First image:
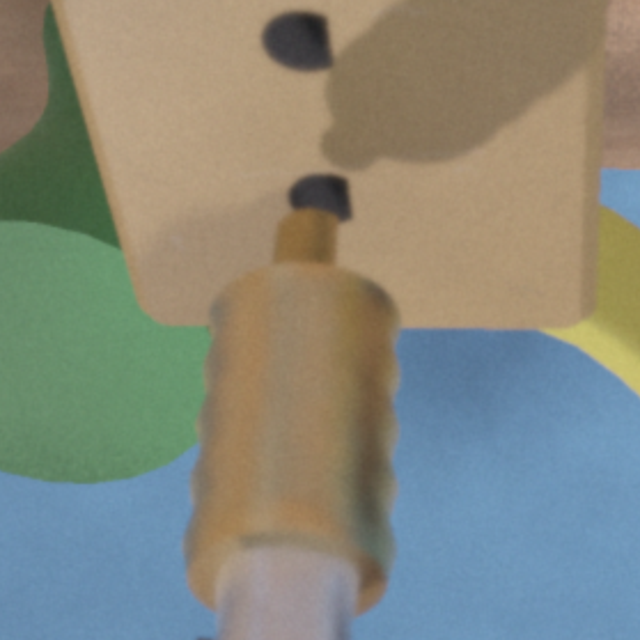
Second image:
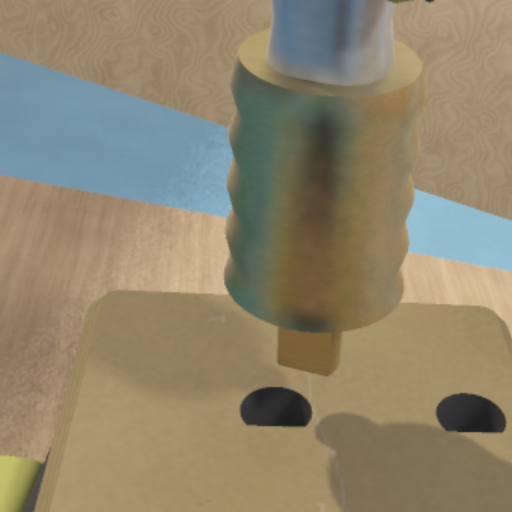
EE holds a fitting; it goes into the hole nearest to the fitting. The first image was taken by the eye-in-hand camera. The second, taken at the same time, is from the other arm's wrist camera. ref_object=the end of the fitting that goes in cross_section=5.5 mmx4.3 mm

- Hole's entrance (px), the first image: (326, 199)
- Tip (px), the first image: (311, 230)
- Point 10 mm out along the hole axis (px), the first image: (314, 300)
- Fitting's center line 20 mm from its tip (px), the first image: (295, 465)
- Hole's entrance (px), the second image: (276, 410)
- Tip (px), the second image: (308, 359)
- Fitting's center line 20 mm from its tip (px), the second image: (323, 155)
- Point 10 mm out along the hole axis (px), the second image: (285, 314)
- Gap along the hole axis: 5 mm
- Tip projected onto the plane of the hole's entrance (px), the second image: (302, 407)
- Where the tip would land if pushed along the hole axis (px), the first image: (317, 179)
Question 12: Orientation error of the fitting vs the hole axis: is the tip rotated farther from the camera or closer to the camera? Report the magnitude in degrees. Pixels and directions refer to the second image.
2° farther
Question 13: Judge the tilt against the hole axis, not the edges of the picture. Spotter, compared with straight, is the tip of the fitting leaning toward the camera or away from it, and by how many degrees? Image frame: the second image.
Away from the camera, 2°
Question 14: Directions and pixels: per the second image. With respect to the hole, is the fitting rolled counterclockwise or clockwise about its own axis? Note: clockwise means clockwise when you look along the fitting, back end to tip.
Clockwise
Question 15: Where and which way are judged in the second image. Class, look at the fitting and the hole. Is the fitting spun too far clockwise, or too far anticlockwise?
clockwise
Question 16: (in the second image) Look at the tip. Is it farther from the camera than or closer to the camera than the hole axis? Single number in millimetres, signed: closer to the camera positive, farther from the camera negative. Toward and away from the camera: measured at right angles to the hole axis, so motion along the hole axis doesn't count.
-1
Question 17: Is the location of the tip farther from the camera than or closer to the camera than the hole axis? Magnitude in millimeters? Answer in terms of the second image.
1 mm farther
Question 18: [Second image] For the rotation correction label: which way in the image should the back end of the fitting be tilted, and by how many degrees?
Right, 2°
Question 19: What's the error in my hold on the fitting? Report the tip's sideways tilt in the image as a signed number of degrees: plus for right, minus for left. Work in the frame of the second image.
2°
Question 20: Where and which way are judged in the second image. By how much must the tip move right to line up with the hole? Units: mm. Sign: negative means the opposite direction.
-2
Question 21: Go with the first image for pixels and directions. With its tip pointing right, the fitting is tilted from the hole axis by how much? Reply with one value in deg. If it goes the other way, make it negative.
-2
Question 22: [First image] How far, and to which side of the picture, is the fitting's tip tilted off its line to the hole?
2° to the left
